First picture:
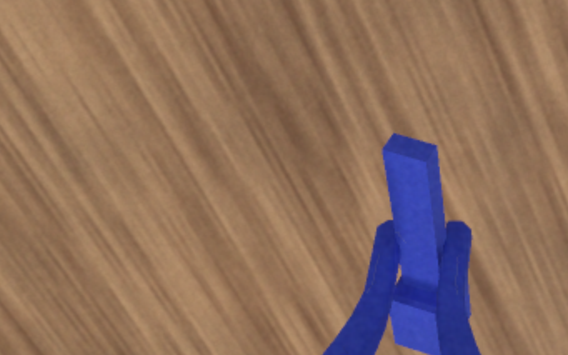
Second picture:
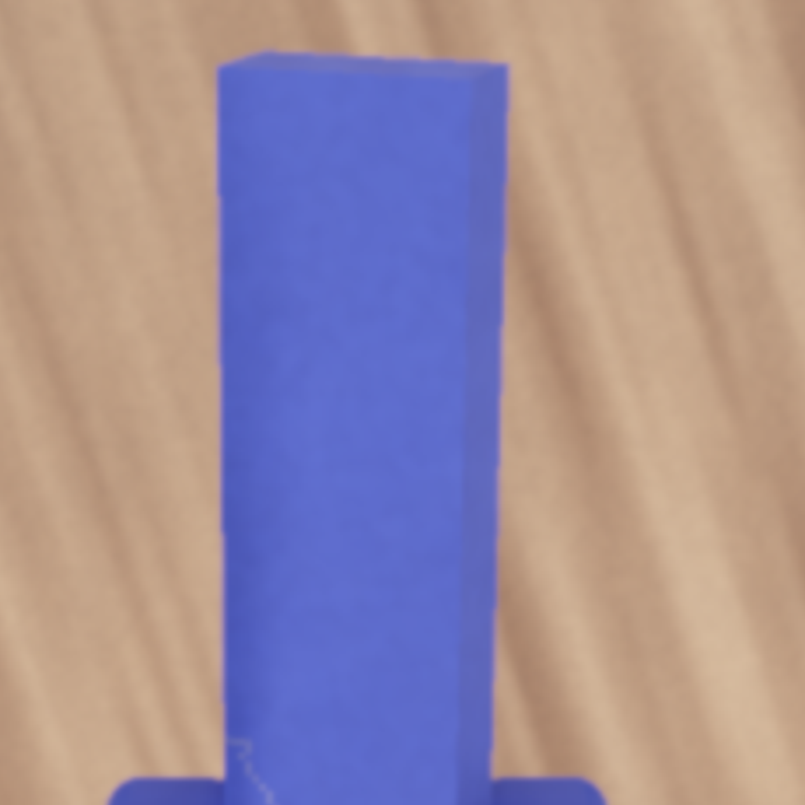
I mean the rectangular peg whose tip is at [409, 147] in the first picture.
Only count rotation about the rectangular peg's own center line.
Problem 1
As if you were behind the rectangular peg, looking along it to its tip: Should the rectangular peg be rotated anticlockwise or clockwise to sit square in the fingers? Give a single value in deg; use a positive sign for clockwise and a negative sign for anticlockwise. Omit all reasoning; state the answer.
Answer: 19
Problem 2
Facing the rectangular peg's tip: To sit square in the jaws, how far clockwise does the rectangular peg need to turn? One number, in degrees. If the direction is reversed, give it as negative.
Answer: -19
